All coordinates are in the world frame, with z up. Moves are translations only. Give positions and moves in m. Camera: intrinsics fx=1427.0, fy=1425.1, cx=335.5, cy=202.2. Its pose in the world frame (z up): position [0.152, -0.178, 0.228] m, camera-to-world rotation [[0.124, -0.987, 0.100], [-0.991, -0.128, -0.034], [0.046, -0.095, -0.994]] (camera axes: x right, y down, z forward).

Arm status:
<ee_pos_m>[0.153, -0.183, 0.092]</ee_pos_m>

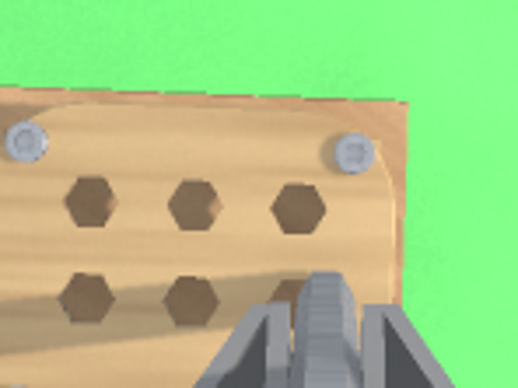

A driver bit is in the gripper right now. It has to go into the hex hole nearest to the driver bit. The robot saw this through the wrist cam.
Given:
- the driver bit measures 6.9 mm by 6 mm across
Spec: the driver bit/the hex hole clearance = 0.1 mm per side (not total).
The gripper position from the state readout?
[0.153, -0.183, 0.092]
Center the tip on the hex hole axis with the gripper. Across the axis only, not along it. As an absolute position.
[0.151, -0.179, 0.092]
